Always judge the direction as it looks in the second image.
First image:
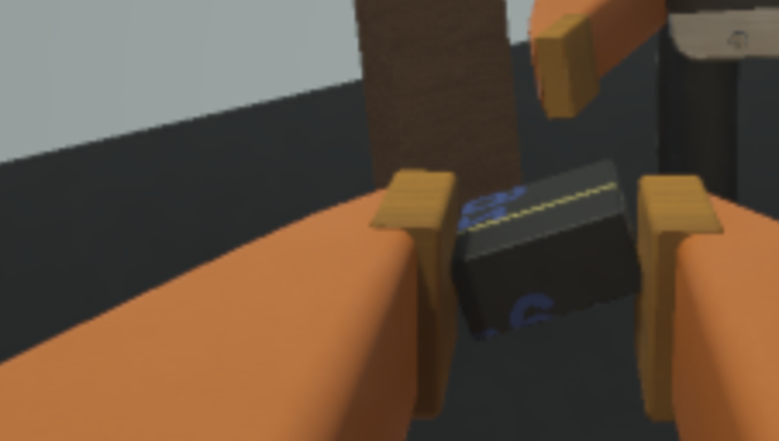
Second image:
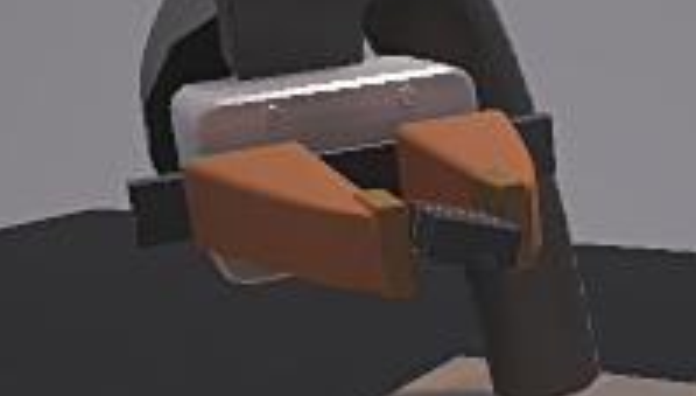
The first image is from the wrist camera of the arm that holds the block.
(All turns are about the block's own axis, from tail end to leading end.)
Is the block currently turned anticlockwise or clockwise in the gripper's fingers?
Clockwise
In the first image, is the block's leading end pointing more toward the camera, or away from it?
Away
